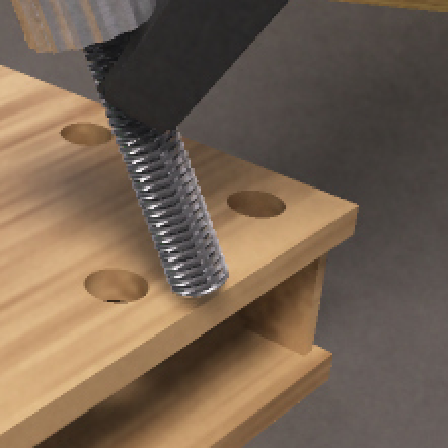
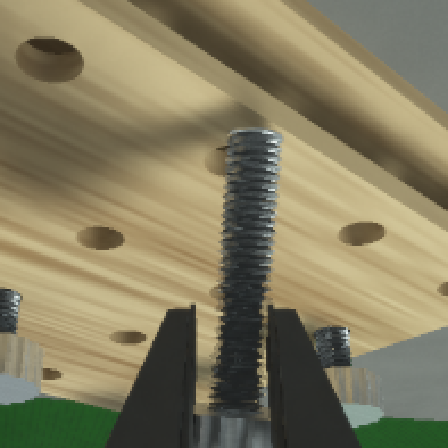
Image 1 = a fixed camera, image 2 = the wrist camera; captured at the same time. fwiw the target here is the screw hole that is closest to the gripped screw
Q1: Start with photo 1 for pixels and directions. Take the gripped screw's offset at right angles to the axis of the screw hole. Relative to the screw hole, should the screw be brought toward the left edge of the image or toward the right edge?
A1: It should be brought toward the left edge.

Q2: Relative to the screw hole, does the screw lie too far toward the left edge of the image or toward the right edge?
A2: It lies too far toward the right edge.

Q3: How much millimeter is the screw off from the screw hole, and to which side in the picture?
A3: 13.5 mm to the right

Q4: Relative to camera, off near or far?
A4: Near

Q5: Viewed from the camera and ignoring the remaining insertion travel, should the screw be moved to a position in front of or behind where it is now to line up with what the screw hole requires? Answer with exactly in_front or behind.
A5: behind

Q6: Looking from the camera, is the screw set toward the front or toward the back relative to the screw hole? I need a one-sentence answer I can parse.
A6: It is set toward the front.

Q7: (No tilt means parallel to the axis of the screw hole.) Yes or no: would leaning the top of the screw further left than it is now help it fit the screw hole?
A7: no

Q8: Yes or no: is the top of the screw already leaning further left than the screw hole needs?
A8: yes

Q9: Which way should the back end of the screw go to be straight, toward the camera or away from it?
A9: Toward the camera, by 2°.

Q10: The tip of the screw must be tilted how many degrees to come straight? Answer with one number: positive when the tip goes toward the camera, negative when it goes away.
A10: -2°
